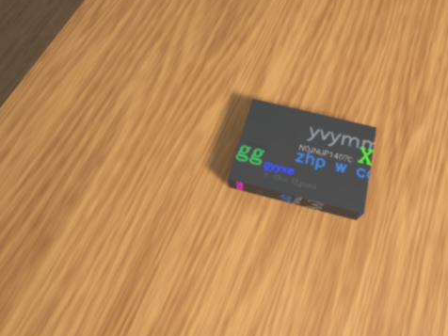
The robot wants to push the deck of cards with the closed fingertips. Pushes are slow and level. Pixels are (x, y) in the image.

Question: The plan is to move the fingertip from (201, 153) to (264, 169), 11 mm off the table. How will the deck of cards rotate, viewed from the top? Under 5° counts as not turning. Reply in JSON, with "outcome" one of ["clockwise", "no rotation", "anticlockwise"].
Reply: {"outcome": "anticlockwise"}
